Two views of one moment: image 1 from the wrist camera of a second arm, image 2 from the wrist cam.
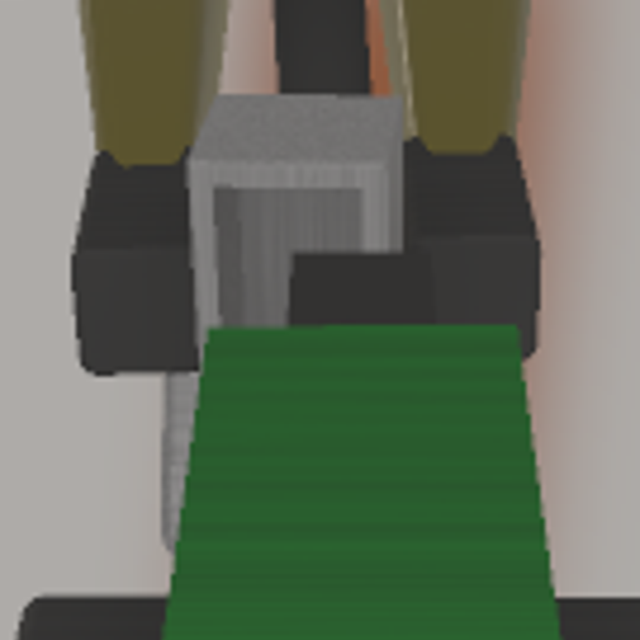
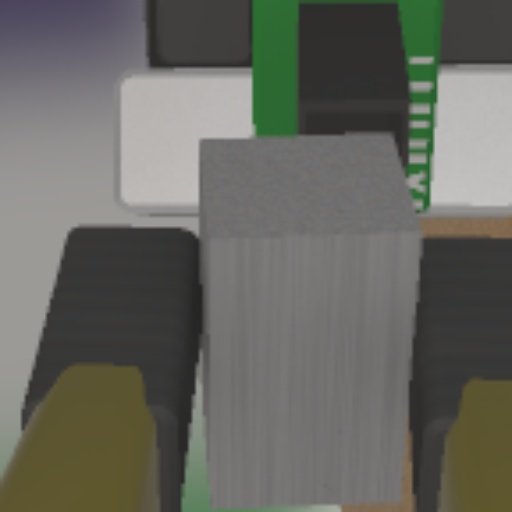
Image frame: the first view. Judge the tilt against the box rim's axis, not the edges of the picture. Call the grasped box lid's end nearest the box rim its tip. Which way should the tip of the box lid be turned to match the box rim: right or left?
Right
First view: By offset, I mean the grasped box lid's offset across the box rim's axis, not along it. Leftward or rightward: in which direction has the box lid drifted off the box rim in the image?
Leftward
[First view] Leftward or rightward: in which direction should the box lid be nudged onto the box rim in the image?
Rightward
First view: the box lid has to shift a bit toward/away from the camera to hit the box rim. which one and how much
toward, 1.4 mm
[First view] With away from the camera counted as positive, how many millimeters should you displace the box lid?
-1.4 mm
